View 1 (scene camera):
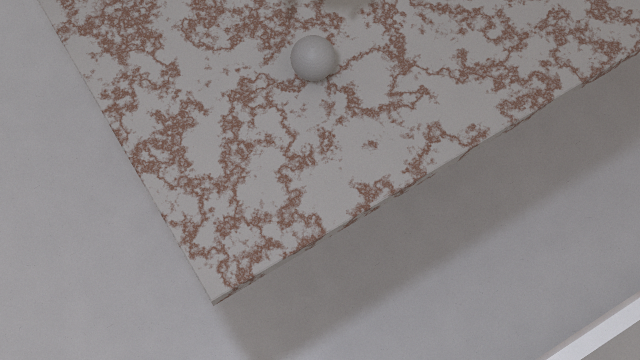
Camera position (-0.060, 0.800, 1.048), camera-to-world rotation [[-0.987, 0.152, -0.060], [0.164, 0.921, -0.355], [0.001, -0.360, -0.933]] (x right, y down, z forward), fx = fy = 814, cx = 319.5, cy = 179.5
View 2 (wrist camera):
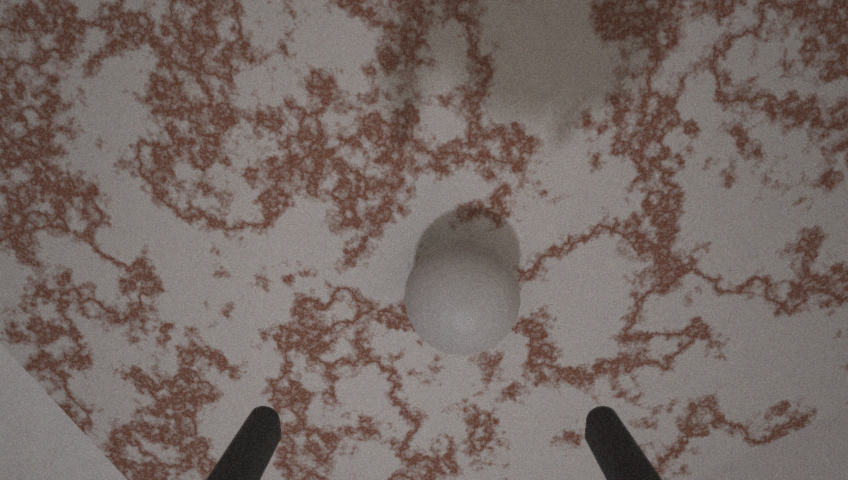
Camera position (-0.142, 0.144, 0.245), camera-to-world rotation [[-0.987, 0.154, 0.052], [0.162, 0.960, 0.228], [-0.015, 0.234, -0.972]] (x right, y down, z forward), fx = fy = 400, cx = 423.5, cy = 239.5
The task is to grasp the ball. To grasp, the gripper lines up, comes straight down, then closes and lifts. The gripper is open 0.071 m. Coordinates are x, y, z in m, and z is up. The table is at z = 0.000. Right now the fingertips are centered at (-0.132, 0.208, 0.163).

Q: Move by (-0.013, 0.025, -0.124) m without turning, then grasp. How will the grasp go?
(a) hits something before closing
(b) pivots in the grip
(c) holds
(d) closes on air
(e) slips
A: c
